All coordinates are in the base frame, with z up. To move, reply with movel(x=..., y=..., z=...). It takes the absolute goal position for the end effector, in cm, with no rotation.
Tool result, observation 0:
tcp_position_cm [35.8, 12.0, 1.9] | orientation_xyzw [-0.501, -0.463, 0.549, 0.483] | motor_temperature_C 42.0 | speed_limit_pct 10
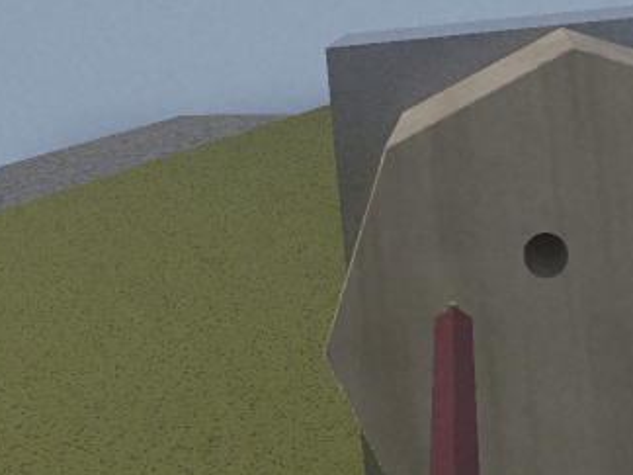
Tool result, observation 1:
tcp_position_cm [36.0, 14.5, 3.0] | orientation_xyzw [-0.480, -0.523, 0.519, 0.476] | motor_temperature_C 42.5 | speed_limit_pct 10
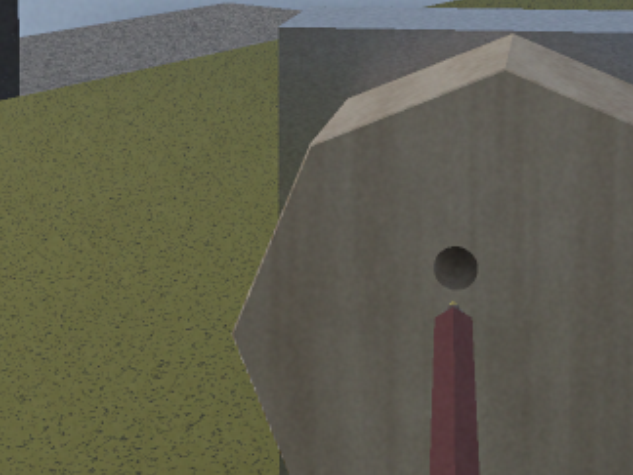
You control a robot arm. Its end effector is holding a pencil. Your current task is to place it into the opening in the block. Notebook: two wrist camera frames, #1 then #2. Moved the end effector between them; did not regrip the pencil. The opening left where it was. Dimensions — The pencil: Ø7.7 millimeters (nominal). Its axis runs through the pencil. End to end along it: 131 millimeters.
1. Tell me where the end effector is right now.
[36.0, 14.5, 3.0]
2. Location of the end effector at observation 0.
[35.8, 12.0, 1.9]
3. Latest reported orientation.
[-0.480, -0.523, 0.519, 0.476]
